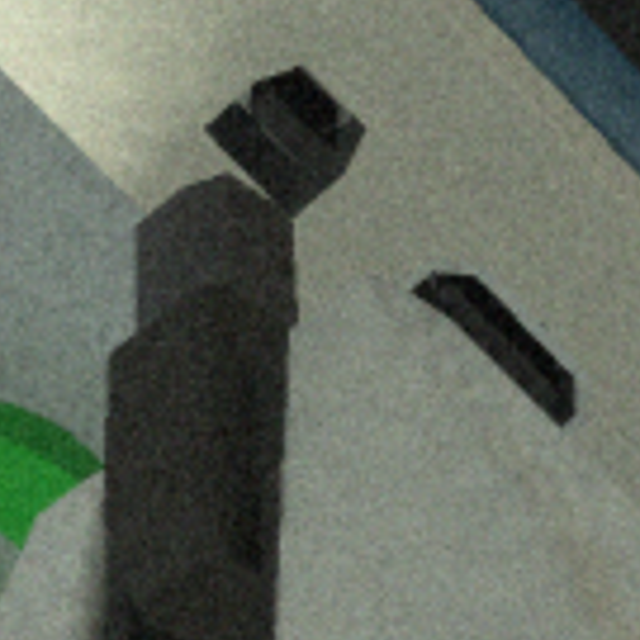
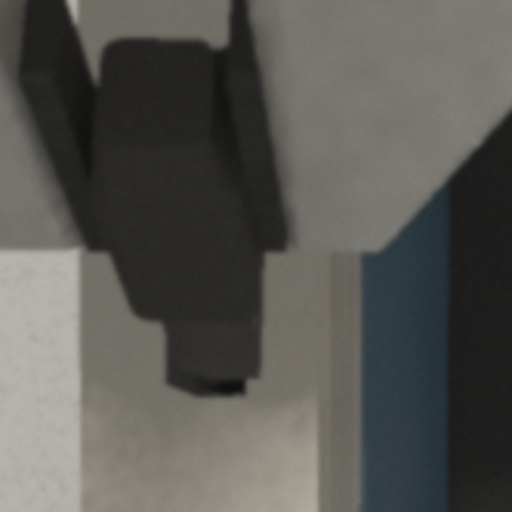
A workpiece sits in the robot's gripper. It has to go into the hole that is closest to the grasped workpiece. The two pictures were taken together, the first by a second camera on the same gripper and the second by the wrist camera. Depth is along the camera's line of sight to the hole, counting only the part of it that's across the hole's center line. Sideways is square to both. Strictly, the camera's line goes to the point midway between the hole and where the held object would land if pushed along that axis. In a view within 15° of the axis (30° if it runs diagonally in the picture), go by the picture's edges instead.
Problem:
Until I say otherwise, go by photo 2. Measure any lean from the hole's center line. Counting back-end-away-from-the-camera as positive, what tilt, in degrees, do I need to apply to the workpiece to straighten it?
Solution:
4 degrees
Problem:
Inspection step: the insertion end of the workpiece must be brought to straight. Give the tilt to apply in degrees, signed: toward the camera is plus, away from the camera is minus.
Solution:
4°
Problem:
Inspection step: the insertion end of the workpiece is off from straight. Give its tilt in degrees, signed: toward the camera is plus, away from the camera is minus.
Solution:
-4°
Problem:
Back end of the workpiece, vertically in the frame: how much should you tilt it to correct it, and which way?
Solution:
24°, down
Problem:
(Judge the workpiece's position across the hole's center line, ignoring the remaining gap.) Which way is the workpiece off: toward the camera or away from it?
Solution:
Toward the camera, 4.9 mm.
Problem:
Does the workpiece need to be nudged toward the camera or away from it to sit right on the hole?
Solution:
Away from it
